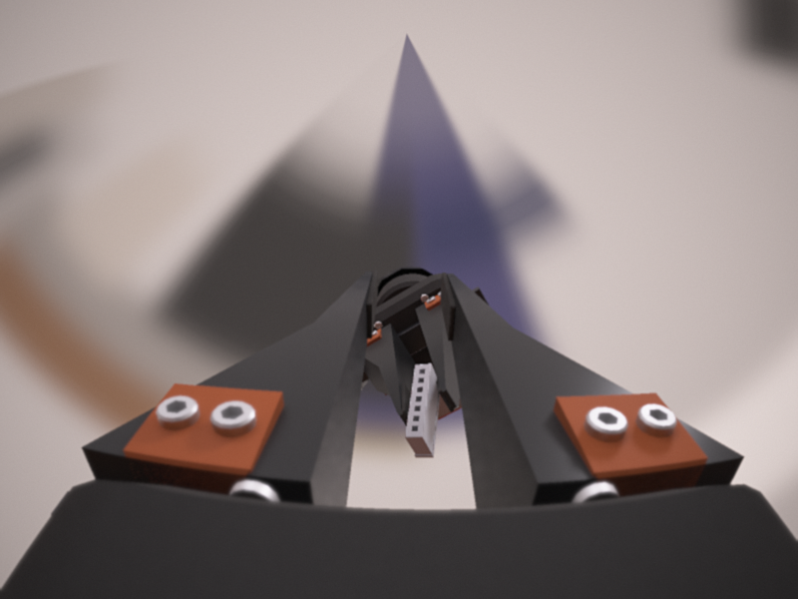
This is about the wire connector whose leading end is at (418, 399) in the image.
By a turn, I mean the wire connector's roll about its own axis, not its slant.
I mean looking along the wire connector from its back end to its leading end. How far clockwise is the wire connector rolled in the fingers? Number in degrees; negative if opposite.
-26

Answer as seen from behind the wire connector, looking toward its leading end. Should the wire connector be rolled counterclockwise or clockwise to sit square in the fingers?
Clockwise

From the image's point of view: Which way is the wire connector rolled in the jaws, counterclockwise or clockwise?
Clockwise
